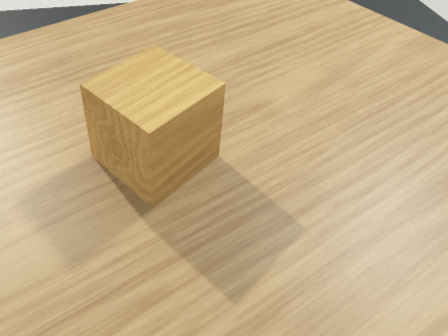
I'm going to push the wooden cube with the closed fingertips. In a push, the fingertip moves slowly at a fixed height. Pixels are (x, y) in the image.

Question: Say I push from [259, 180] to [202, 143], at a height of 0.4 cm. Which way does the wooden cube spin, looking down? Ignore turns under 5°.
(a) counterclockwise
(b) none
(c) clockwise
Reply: a
